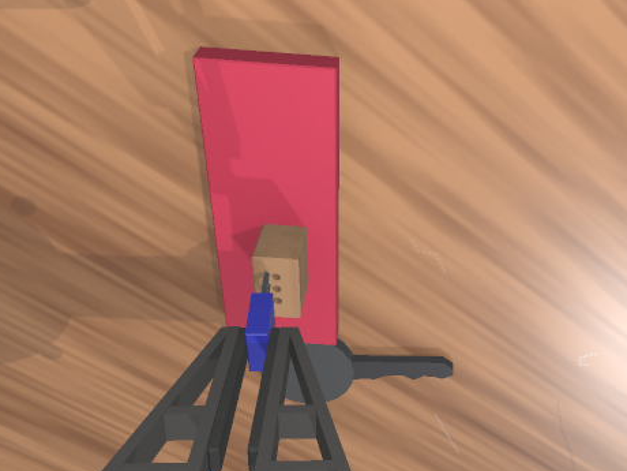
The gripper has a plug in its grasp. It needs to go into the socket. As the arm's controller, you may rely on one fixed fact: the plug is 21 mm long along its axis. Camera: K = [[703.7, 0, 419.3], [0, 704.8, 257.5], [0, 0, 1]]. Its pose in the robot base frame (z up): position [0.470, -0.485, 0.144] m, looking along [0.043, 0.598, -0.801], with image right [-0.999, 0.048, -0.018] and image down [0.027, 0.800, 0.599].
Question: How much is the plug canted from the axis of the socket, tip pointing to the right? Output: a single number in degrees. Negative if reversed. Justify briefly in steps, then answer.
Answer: Tip at (267, 285)
20 mm back along its center line: (258, 351)
If it were straight, that would be at (248, 347)
The difference has a component of 10.5 px to the right
At about 4.96 px/mm, that's 10.5 / 4.96 = 2.1 mm
Its back end leans asin(2.1 / 20) = 6° that way, so its tip points to the left
=> -6

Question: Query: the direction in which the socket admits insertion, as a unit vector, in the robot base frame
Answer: [0.00, 0.00, -1.00]

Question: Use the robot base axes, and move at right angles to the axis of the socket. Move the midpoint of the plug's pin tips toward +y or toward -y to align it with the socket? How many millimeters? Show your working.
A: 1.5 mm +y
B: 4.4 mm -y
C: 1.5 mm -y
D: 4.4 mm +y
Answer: Move to the right ≈ 2.1 mm, along [-0.93, 0.38, 0.00]
Move away from the viewer ≈ 0.8 mm, along [0.38, 0.93, 0.00]
y: 2.1 × 0.38 + 0.8 × 0.93 = 1.5 mm
=> A

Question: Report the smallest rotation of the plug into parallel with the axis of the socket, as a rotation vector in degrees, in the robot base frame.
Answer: [4, 5, 0]

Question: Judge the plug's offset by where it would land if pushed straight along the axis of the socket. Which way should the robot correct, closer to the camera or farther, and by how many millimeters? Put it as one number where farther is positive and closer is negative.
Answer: +0.8 mm

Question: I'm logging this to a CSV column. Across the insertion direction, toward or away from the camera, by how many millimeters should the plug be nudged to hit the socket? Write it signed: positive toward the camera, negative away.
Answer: -0.8

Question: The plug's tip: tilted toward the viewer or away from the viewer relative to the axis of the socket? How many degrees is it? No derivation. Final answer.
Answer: Toward, 2°

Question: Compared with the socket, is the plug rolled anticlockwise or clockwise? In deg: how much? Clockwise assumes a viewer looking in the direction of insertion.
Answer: 0°

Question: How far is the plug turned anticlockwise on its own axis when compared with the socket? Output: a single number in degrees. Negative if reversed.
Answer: 0

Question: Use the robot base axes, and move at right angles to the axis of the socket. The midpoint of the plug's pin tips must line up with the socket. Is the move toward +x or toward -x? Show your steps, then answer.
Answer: Move to the right ≈ 2.1 mm, along [-0.93, 0.38, 0.00]
Move away from the viewer ≈ 0.8 mm, along [0.38, 0.93, 0.00]
x: 2.1 × -0.93 + 0.8 × 0.38 = -1.6 mm
=> -x

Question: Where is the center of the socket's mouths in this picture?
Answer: (276, 289)

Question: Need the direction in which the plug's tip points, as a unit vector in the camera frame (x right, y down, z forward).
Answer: [-0.07, -0.65, 0.76]

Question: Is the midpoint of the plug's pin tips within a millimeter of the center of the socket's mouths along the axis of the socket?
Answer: Yes

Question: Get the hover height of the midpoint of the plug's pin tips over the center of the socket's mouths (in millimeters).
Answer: 0.4 mm

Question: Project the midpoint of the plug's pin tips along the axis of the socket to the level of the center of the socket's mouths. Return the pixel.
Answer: (268, 284)

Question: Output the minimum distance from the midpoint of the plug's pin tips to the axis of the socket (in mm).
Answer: 2.3 mm
